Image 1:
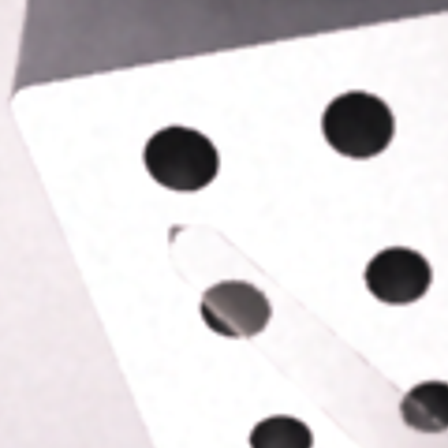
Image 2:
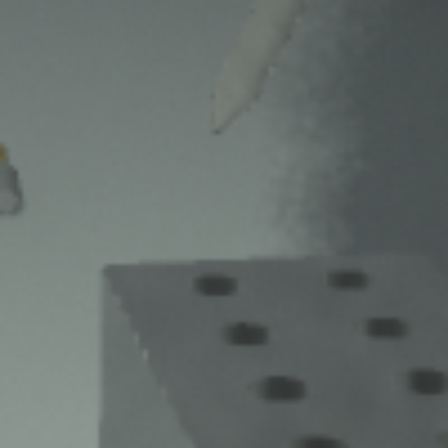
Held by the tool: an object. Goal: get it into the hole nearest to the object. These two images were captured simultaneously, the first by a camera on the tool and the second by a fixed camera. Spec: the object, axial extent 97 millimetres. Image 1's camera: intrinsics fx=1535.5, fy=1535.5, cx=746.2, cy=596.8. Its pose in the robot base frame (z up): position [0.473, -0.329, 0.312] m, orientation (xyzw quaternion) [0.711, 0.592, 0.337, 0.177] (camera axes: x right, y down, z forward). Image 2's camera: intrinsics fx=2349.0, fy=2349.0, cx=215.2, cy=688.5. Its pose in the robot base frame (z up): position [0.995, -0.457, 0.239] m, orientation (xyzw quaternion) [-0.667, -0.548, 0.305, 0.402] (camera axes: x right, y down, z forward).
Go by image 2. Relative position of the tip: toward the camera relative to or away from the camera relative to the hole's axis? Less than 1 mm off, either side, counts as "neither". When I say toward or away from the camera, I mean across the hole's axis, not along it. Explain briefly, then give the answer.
Image 2: tip at (215, 131), hole at (214, 285)
Image 1: tip at (173, 230), hole at (181, 159)
Let g be the gap along the axis, d the offset away from image 2's camera, and s the offset to the right in image 2
s ≈ -0.9 mm
In image 2 it looks 28.3 mm out along the axis: 0.94 g + 0.34 d = 28.3
In image 1 it looks 9.1 mm out along the axis: 0.43 g - 0.9 d - 0.06 s = 9.1
Solving: g = 28.8 mm, d = 3.7 mm
So: away

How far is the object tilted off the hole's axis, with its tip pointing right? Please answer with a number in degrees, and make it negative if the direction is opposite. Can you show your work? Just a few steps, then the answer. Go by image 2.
Tip at (215, 131)
20 mm back along its center line: (265, 35)
If it were straight, that would be at (218, 23)
The difference has a component of 46.8 px right
At about 5.47 px/mm, that's 46.8 / 5.47 = 8.6 mm
Its rear end leans asin(8.6 / 20) = 25° that way, so its tip points left
So: -25

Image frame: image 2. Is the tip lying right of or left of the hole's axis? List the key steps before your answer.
Tip at (215, 131), hole at (214, 285)
Gap along the axis ≈ 28.7 mm
Pushed straight in, it lands at (210, 278)
Its miss has a component of 4.9 px left
Scale that way ≈ 5.21 px/mm
Offset = 4.9 / 5.21 = 0.9 mm
So: left

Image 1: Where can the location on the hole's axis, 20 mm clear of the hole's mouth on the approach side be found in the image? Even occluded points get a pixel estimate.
(182, 224)

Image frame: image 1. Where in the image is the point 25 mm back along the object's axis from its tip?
(265, 313)

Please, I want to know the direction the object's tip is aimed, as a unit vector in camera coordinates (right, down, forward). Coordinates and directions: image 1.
[-0.65, -0.54, 0.53]

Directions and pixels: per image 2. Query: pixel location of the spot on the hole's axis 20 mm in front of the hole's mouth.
(218, 183)

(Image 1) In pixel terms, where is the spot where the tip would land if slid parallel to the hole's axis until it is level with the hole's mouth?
(172, 135)

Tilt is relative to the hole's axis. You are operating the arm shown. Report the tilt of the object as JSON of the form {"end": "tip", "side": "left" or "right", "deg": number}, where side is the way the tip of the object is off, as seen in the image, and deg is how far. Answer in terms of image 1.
{"end": "tip", "side": "left", "deg": 25}
